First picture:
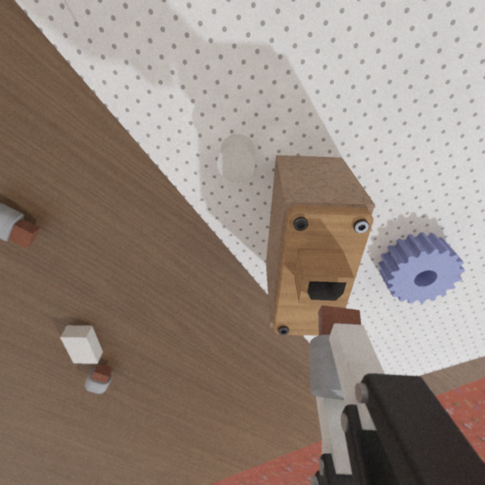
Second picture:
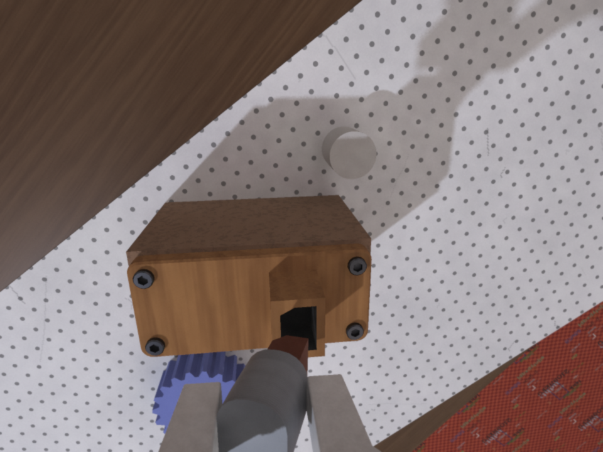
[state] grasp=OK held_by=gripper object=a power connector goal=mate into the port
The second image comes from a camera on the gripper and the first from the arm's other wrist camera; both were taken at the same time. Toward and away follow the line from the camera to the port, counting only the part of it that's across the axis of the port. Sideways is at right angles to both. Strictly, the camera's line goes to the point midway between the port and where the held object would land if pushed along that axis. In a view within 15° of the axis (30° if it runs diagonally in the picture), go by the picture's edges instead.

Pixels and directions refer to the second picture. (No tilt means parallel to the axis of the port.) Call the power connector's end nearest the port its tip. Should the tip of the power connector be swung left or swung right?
It should be swung left.
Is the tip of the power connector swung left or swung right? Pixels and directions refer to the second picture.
It's swung right.
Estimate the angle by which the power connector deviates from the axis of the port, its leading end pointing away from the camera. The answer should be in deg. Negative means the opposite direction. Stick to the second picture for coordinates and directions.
7
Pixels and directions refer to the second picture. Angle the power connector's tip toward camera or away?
toward
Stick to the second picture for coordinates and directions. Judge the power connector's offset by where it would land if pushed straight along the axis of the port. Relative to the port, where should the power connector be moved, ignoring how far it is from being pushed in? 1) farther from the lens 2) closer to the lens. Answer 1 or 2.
2
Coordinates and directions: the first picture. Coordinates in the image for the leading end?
(337, 312)
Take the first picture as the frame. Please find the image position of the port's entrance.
(325, 291)
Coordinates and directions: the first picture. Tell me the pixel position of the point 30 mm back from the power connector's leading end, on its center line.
(342, 391)
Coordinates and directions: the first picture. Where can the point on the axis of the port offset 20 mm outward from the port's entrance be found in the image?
(336, 328)
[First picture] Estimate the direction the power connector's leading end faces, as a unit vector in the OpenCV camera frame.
[0.12, -0.81, 0.58]
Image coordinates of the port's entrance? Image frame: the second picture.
(298, 329)
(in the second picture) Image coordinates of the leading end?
(290, 359)
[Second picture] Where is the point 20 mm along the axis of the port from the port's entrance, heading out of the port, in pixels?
(306, 375)
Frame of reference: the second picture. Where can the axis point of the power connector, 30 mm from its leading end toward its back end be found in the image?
(253, 439)
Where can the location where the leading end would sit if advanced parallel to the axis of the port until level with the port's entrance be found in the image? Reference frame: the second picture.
(287, 340)
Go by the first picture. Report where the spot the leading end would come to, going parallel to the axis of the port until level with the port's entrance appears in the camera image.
(332, 297)
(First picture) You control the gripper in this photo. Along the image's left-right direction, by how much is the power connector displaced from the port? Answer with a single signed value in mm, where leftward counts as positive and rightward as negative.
-2.0 mm
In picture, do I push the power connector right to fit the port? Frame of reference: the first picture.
No
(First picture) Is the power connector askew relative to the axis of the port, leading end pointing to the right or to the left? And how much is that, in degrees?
Right, 12 deg
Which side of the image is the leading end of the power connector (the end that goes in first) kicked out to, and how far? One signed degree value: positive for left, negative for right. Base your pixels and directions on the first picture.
-12°
